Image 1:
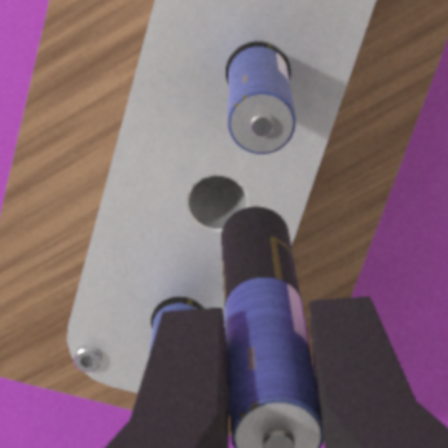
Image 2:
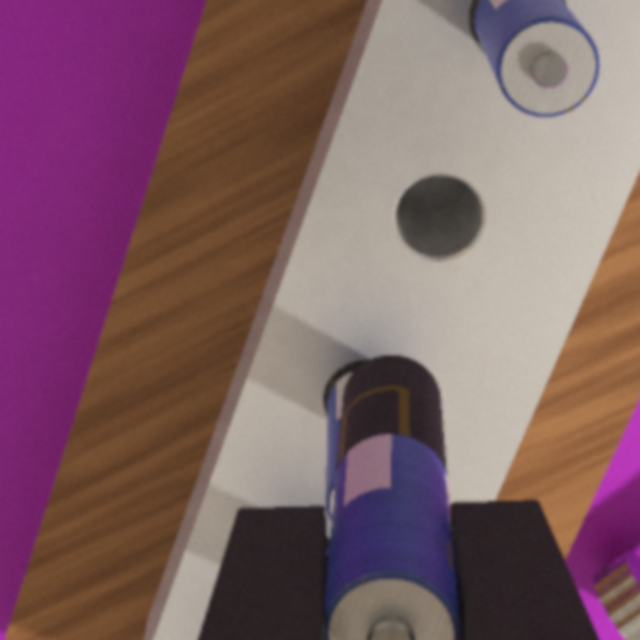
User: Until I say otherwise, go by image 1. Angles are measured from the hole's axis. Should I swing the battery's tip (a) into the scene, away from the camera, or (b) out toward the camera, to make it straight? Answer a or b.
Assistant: a
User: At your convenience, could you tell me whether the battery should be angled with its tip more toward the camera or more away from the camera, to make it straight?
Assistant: Away
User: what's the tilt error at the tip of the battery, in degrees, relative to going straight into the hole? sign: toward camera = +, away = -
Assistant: +3°
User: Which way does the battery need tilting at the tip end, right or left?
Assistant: Right
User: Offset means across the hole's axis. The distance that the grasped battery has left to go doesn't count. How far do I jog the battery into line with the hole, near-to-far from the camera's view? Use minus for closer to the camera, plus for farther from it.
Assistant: +9.6 mm
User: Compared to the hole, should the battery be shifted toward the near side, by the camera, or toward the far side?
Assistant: Toward the far side, 9.6 mm.
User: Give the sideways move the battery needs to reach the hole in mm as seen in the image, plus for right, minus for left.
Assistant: -6.3 mm
